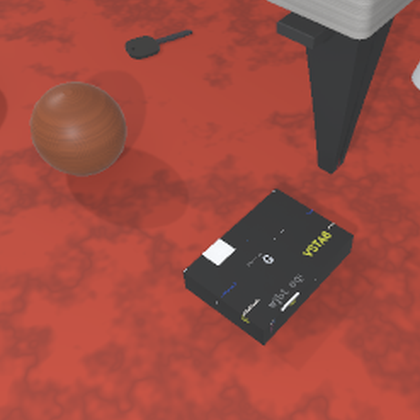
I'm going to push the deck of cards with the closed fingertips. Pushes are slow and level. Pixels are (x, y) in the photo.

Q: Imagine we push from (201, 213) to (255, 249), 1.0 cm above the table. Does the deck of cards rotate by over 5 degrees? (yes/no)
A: no
